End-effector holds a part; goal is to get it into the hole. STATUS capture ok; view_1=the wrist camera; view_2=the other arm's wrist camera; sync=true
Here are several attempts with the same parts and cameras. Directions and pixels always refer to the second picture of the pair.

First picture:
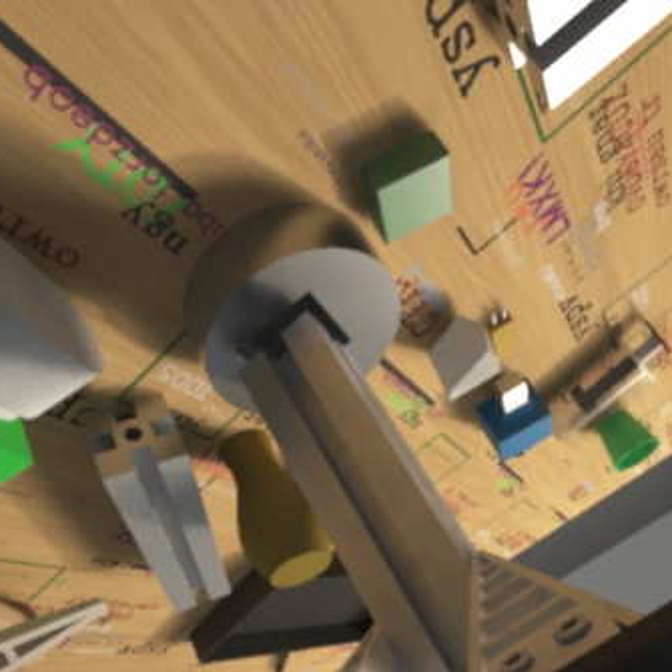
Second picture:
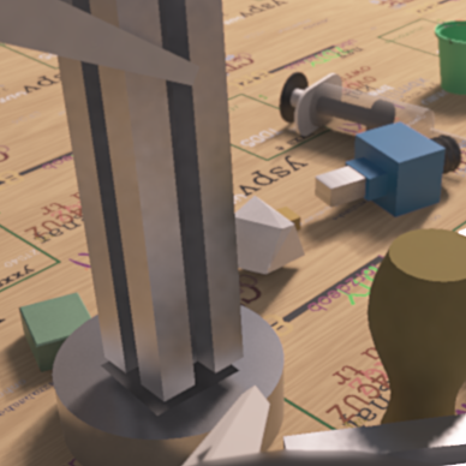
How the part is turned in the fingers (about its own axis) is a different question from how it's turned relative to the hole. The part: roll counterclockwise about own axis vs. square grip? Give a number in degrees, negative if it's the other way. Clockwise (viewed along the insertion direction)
2.0

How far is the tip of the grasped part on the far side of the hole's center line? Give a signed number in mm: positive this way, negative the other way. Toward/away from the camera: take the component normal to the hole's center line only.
-2.4

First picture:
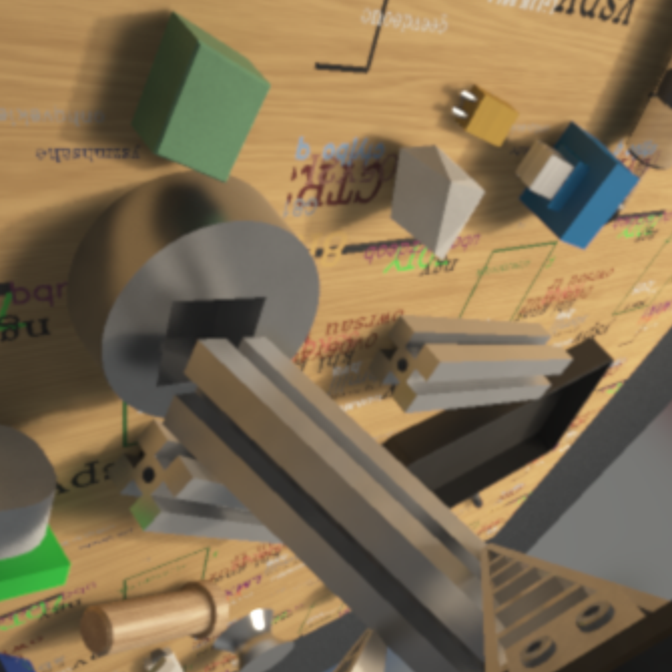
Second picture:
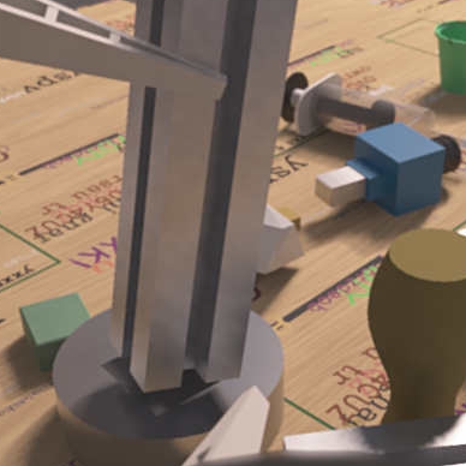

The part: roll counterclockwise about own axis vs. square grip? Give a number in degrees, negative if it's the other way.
21.6

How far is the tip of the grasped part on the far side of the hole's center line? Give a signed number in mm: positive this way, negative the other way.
-6.6

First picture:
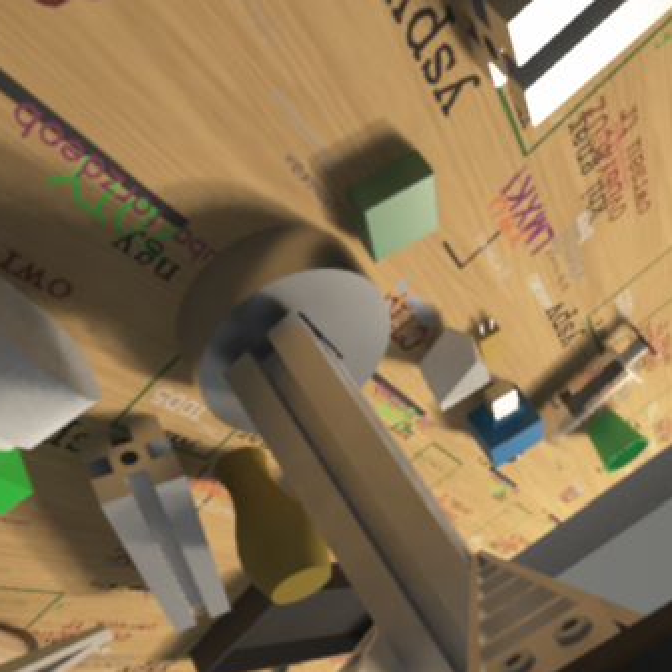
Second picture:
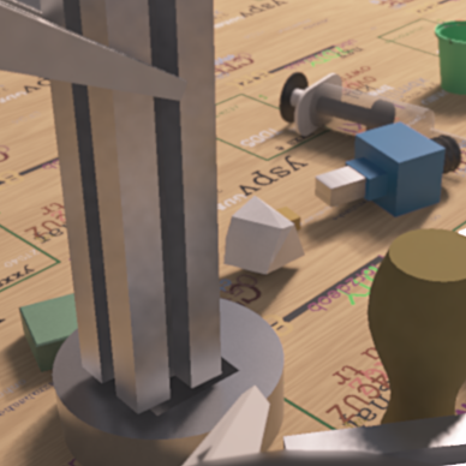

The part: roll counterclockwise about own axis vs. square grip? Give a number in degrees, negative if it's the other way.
0.3

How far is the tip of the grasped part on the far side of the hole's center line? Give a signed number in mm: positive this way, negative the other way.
-4.0
